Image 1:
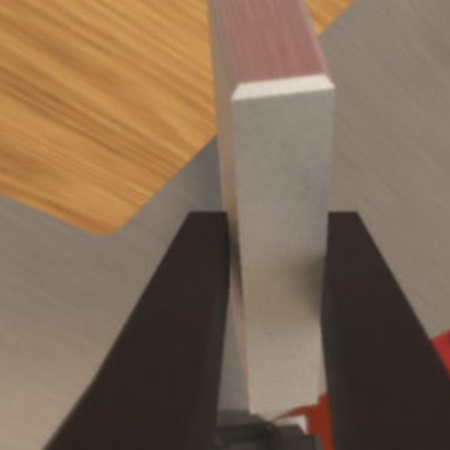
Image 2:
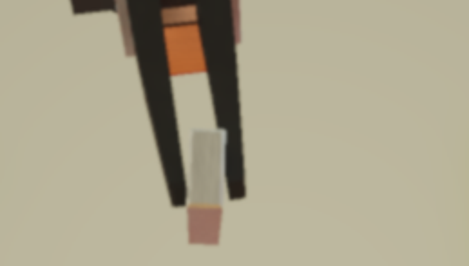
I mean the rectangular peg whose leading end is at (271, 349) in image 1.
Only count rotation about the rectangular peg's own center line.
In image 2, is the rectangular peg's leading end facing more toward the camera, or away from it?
toward

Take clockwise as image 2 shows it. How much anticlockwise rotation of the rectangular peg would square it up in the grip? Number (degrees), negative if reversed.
9.7

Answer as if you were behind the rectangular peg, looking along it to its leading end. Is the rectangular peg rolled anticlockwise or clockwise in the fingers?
anticlockwise

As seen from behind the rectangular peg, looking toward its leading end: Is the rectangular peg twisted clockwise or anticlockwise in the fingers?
anticlockwise

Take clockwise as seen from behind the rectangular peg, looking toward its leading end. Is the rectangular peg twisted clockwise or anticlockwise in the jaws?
anticlockwise

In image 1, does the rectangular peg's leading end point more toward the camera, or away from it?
away
